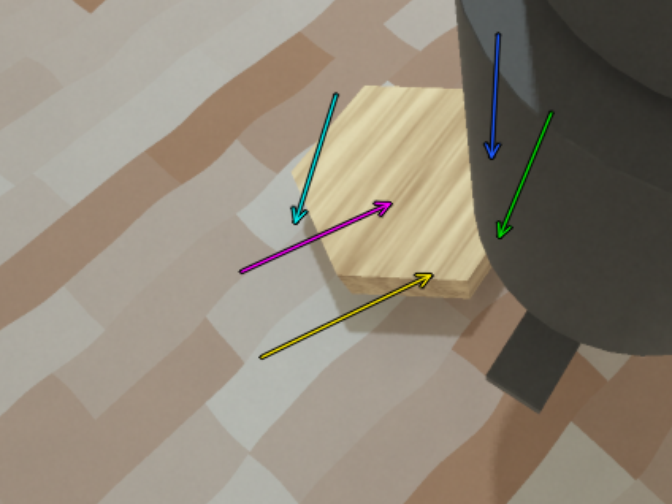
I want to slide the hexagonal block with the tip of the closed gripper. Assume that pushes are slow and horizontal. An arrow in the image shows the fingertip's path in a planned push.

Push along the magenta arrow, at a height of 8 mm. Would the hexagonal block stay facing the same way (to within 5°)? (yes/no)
yes

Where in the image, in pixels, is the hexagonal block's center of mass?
[416, 190]

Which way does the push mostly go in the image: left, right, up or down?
right

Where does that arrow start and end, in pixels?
From [241, 271] to [389, 203]
